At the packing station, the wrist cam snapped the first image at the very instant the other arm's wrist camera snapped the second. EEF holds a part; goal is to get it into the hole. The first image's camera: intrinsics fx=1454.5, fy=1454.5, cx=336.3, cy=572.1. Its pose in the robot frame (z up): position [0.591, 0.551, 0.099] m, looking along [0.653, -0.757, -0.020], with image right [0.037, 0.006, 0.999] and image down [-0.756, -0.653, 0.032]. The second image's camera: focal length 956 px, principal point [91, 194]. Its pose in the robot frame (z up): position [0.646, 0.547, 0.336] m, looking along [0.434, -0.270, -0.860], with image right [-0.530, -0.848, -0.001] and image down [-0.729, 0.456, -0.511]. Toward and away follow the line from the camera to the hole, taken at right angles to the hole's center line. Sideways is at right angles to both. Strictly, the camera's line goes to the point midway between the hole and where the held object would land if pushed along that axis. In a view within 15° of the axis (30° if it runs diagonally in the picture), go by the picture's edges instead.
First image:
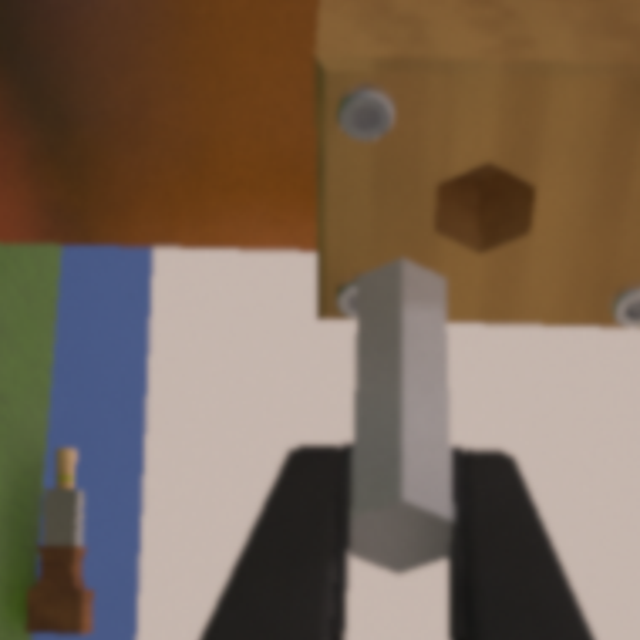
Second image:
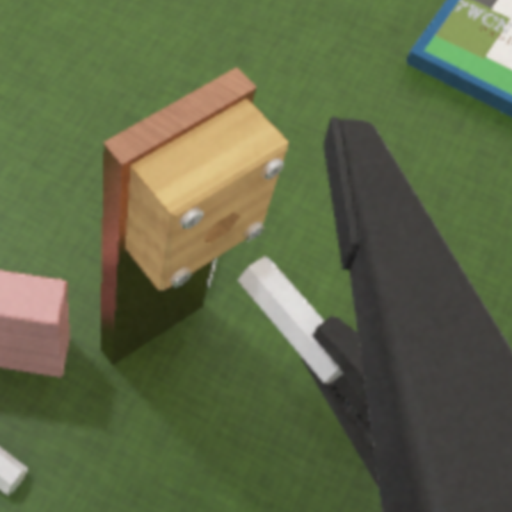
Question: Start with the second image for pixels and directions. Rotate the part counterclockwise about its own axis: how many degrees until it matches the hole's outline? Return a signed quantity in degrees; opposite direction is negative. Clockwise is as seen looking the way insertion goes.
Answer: 0

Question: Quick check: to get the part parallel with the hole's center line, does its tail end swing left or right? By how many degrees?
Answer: 0°

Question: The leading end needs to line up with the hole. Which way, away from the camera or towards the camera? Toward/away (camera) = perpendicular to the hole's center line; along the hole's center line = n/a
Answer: towards

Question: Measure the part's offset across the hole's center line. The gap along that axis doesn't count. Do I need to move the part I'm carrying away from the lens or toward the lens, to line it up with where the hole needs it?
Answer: I need to move it toward the lens.
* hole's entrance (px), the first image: [484, 209]
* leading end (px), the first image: [400, 297]
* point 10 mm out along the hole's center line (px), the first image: [486, 266]
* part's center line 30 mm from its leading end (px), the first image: [400, 497]
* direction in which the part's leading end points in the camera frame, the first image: [0.03, -0.78, 0.63]
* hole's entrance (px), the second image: [221, 228]
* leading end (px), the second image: [254, 269]
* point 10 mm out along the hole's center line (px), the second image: [245, 255]
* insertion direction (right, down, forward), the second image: [-0.56, -0.71, 0.42]
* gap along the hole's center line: 11.8 mm
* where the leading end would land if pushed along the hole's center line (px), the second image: [227, 238]
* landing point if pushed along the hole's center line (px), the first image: [401, 230]
